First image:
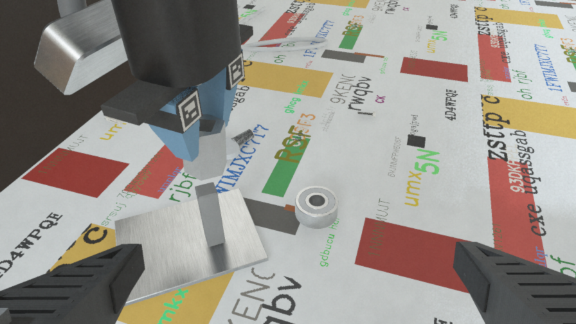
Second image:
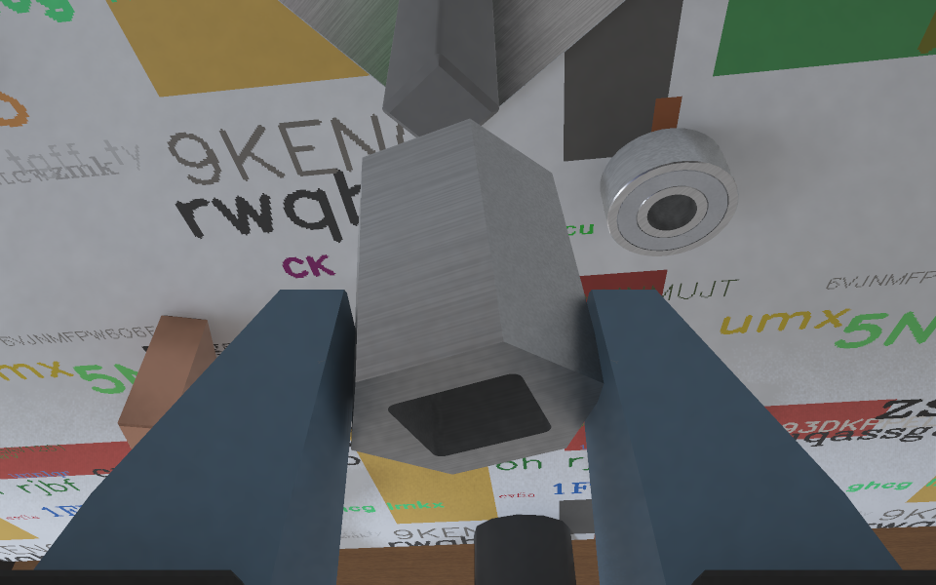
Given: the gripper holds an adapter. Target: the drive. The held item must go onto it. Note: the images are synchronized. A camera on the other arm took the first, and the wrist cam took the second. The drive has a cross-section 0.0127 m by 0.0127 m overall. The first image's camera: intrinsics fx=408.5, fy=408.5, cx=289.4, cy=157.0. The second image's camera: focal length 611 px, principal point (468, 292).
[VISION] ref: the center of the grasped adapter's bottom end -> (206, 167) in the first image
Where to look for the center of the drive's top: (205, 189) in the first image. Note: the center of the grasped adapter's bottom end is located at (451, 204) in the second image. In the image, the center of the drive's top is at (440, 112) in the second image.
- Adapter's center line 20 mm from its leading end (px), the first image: (203, 140)
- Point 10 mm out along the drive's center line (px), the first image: (203, 177)
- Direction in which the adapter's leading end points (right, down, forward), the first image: [-0.05, 0.81, 0.58]
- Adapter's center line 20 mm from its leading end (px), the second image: (464, 331)
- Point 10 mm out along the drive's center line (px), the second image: (438, 155)
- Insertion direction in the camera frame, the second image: [0.00, -0.76, 0.65]
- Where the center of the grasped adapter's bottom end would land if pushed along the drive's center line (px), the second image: (453, 123)
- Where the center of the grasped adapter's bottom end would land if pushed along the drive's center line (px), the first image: (209, 188)

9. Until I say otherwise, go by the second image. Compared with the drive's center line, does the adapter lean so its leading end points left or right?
Left

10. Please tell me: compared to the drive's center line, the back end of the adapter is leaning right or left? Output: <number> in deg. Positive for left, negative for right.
-5

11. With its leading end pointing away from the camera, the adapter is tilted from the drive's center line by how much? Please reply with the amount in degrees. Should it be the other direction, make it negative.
-1

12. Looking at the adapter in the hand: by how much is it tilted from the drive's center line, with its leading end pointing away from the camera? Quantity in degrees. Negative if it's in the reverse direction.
-1

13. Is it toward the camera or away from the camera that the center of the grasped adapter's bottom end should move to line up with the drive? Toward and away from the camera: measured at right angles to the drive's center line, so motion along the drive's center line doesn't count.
Toward

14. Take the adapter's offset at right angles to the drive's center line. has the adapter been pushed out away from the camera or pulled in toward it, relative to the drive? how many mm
pushed out away from the camera, 2 mm

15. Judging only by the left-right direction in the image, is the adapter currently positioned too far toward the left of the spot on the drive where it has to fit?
No

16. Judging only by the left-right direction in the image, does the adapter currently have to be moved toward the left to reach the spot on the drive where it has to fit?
Yes

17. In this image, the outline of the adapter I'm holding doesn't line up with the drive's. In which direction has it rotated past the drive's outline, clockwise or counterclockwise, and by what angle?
Clockwise, 25°.
